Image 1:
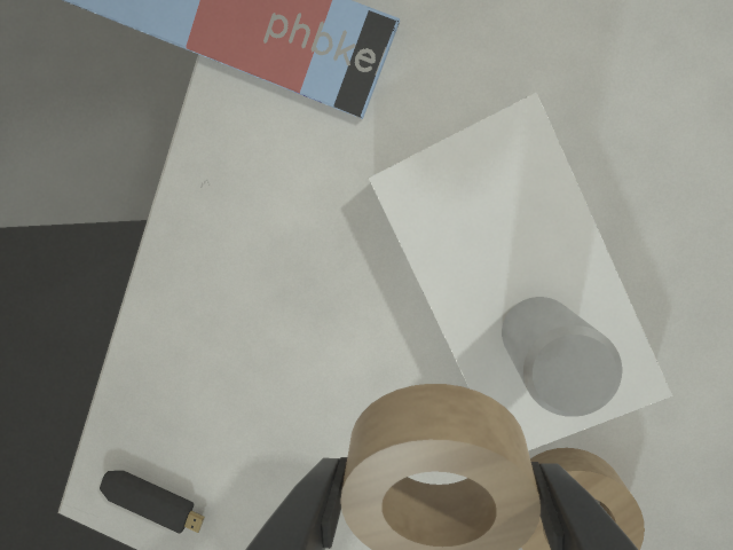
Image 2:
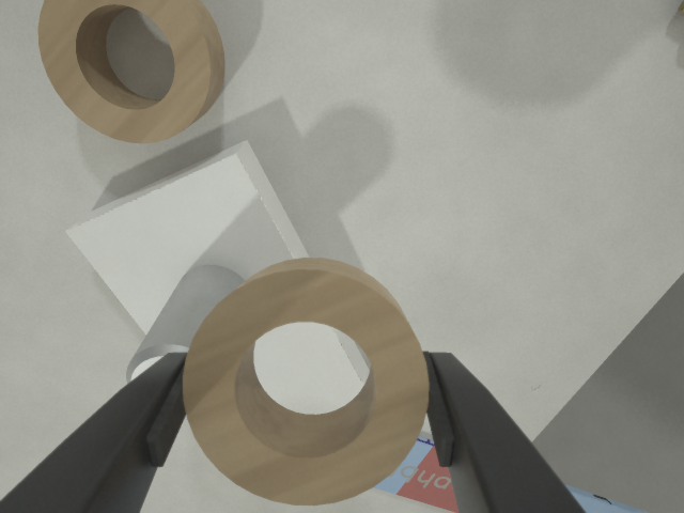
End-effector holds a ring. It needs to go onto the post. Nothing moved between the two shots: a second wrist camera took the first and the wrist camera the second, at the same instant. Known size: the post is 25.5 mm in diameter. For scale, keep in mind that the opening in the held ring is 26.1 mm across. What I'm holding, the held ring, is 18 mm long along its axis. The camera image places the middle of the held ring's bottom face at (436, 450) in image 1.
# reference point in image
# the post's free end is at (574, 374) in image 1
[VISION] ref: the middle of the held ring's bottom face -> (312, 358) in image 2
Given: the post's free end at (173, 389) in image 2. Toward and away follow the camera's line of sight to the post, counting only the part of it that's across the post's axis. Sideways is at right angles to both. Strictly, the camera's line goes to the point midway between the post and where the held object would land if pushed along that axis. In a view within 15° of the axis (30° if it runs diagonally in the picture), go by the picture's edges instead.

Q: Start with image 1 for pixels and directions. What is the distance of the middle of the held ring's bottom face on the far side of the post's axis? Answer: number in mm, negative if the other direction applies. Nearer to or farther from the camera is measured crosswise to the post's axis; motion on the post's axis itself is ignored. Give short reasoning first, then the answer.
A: Image 1: leading end at (436, 450), post at (574, 374)
Image 2: leading end at (312, 358), post at (173, 389)
Let g be the gap along the axis, d the offset away from image 1's camera, and s the offset to the right in image 1
s ≈ -40.3 mm
In image 1 it looks -4.7 mm out along the axis: 0.4 g + 0.86 d + 0.31 s = -4.7
In image 2 it looks -15.6 mm out along the axis: 0.73 g - 0.48 d + 0.49 s = -15.6
Solving: g = 8.9 mm, d = 4.9 mm
Final answer: 4.9
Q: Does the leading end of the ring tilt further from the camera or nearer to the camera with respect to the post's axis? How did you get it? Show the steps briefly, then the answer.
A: Leading end at (436, 450)
10 mm back along its center line: (437, 482)
If it were straight, that would be at (436, 470)
The difference has a component of 13.2 px further from the camera
At about 3.96 px/mm, that's 13.2 / 3.96 = 3.3 mm
Its rear end leans asin(3.3 / 10) = 19° that way, so its leading end points nearer to the camera
Final answer: nearer
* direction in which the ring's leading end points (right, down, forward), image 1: [0.10, -0.47, 0.88]
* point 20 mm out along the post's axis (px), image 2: (144, 454)
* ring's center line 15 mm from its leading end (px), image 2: (306, 385)
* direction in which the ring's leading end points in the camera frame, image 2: [0.01, -0.12, 0.99]
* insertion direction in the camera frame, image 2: [0.00, -0.46, 0.89]
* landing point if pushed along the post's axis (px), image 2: (314, 333)
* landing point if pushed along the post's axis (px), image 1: (436, 434)
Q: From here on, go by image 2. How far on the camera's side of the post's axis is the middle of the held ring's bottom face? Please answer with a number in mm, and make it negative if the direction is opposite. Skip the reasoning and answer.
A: 28.1
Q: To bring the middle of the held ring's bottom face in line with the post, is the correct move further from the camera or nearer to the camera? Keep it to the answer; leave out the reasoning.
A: further
